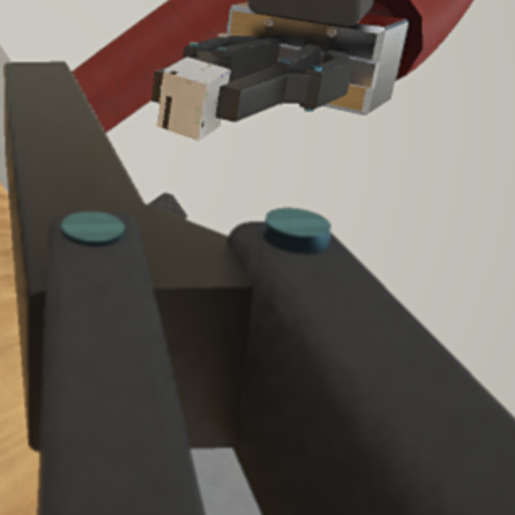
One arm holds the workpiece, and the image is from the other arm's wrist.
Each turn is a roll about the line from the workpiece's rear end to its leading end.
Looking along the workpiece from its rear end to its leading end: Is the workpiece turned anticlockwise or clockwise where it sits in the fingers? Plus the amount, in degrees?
5° anticlockwise
